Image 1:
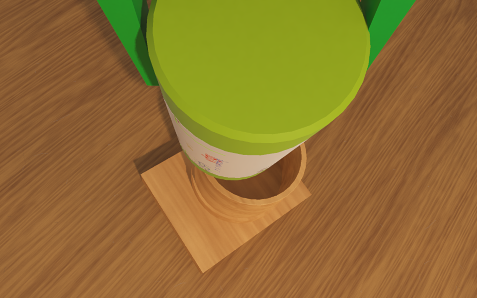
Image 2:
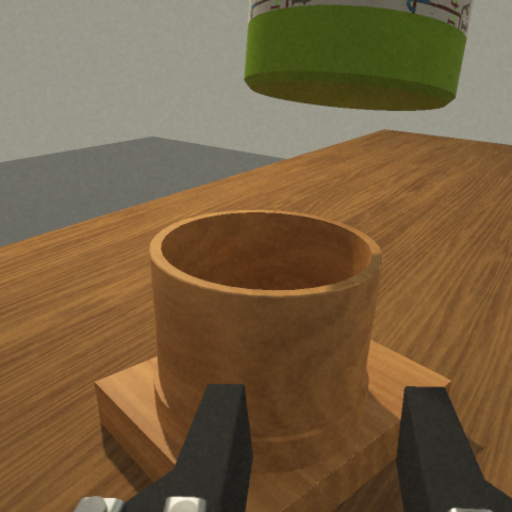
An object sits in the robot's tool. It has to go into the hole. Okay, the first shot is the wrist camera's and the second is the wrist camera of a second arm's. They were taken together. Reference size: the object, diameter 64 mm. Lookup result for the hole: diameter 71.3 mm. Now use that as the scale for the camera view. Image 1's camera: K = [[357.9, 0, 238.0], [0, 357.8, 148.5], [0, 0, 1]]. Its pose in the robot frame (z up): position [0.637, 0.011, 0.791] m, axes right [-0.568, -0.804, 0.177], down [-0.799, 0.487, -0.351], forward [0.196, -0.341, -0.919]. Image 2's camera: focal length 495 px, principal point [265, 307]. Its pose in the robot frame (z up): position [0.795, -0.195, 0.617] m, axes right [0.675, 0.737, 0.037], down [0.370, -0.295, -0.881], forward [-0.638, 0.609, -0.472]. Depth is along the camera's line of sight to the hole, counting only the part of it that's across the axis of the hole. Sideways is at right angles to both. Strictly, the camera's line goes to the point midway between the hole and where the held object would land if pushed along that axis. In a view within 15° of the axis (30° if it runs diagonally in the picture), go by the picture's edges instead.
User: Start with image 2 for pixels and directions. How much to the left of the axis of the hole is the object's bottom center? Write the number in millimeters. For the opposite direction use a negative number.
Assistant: -22
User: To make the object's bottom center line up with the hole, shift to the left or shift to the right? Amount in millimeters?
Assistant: 22 mm left
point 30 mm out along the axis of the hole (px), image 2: [270, 154]
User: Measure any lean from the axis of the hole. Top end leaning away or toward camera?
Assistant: away
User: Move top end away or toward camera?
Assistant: toward
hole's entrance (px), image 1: [254, 150]
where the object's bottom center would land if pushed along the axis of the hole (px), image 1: [221, 153]
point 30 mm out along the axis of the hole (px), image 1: [264, 134]
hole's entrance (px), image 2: [266, 244]
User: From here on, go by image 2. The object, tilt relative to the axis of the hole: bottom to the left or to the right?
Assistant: left
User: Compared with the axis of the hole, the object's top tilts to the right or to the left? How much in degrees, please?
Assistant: 2.4° right
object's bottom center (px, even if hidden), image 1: [232, 125]
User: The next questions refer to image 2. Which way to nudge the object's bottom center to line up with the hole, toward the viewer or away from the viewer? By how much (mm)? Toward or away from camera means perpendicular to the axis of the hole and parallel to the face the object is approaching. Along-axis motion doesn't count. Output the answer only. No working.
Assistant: 8 mm toward
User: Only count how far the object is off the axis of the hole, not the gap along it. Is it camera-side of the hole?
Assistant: No.
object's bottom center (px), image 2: [346, 98]
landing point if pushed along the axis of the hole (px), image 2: [331, 240]
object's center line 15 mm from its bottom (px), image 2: [353, 44]
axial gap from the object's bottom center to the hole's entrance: 47 mm
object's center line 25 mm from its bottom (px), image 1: [235, 114]
